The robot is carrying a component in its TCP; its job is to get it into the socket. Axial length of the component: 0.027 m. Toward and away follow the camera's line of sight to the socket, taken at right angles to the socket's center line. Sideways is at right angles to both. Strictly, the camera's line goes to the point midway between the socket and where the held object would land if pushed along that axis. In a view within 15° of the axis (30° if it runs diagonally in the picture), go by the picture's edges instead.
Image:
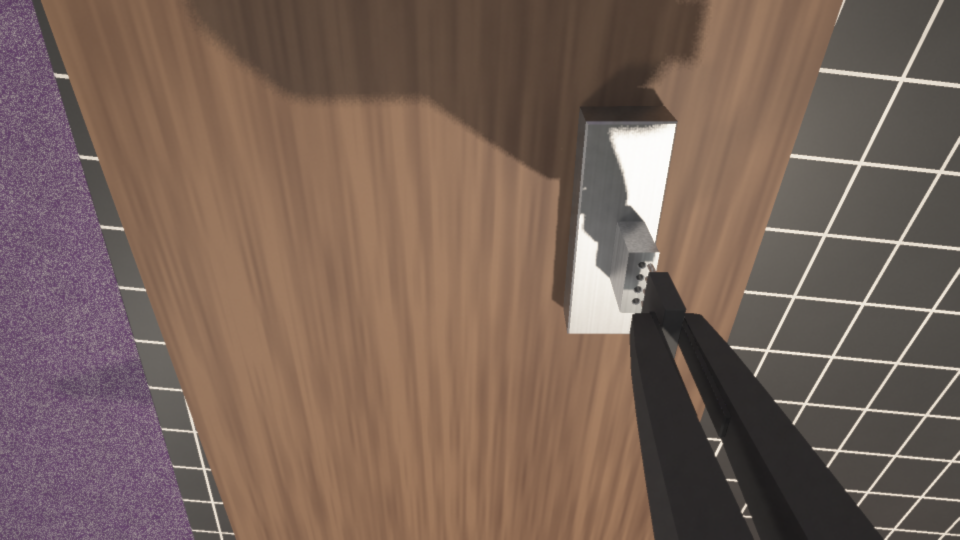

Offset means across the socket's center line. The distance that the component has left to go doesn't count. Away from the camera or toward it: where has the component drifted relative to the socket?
Toward it
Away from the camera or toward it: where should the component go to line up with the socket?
Away from it
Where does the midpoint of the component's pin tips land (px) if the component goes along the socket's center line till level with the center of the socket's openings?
(642, 274)
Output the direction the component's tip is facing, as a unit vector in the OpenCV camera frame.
[0.00, -0.55, 0.83]
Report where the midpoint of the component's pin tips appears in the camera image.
(646, 284)
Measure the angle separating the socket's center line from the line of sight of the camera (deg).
36.7°
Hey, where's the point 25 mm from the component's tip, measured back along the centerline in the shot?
(667, 333)
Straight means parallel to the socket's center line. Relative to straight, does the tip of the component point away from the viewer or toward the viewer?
toward
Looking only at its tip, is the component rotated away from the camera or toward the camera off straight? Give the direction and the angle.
Toward the camera, 1.8°
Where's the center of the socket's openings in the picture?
(639, 283)
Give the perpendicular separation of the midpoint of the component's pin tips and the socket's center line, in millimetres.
4 mm
